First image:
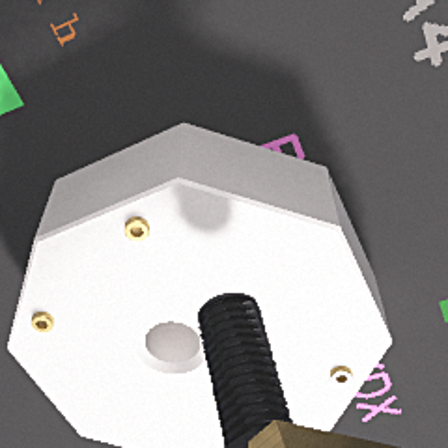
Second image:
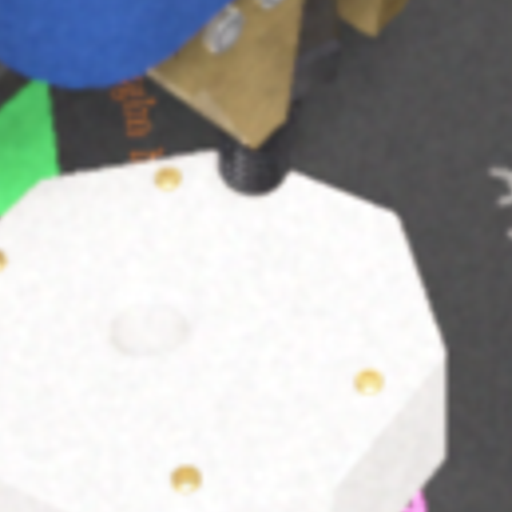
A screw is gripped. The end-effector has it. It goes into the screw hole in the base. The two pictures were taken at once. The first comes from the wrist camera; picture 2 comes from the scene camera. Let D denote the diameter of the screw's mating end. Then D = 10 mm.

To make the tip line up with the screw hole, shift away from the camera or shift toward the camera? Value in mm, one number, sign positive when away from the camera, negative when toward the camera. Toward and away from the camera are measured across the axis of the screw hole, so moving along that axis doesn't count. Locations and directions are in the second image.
-15

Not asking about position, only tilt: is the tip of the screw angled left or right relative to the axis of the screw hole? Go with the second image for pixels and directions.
Left

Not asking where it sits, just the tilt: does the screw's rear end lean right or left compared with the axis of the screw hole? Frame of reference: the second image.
Right

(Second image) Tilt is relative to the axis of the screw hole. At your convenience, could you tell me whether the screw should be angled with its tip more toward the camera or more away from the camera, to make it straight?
Toward

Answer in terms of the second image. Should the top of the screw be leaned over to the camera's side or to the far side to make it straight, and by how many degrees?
To the far side, 14 degrees.

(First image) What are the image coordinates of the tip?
(227, 311)

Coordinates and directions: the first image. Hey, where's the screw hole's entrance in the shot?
(172, 348)

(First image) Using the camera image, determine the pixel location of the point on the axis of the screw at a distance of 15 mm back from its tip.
(248, 394)

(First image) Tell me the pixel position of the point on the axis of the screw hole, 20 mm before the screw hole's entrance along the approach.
(165, 434)

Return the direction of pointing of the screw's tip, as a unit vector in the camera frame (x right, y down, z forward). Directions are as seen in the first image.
[-0.12, -0.73, 0.68]

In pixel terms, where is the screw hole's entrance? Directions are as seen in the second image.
(147, 320)

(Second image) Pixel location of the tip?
(252, 168)

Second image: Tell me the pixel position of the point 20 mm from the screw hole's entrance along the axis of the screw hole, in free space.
(135, 205)

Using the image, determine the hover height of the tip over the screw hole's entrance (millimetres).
11

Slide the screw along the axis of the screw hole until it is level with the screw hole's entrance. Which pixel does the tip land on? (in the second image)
(256, 233)

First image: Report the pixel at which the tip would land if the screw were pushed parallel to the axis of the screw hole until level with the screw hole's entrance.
(227, 266)

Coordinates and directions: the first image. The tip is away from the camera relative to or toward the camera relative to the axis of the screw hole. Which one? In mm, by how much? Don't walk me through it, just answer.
19 mm toward
